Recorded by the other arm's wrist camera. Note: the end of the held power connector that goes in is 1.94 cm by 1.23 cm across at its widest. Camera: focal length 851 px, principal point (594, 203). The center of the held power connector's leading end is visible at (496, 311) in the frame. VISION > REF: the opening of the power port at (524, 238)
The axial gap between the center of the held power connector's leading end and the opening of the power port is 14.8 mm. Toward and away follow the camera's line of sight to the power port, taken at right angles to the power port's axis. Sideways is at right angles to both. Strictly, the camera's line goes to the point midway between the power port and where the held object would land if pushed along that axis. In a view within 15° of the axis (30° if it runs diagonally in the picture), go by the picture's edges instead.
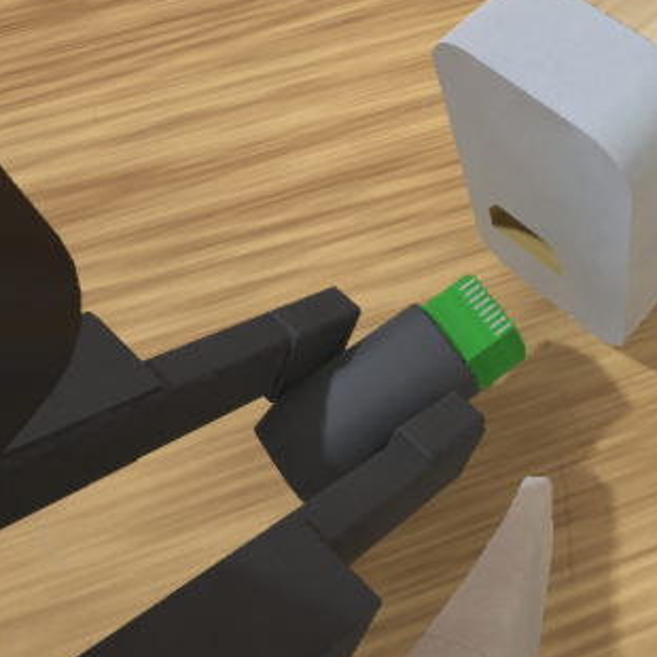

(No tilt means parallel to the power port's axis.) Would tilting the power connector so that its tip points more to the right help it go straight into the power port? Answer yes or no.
no

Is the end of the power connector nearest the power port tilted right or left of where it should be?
right

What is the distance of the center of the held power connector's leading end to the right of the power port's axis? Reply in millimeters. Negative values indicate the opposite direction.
+6.1

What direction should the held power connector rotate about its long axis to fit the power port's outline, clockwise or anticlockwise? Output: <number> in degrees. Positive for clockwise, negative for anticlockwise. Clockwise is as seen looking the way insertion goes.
-3

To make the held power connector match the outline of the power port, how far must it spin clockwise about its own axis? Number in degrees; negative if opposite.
-3

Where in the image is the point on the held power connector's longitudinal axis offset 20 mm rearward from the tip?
(411, 372)

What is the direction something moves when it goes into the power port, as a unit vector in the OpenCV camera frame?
[0.64, -0.67, 0.38]

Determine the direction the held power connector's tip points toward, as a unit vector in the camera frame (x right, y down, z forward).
[0.77, -0.55, 0.33]

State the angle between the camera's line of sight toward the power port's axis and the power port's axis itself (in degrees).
73

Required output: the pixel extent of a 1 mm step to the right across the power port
4.9

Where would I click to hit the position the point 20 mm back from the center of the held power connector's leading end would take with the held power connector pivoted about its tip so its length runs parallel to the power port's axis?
(424, 386)

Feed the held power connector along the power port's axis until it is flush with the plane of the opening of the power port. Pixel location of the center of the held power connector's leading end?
(545, 259)

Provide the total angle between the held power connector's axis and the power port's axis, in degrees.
11
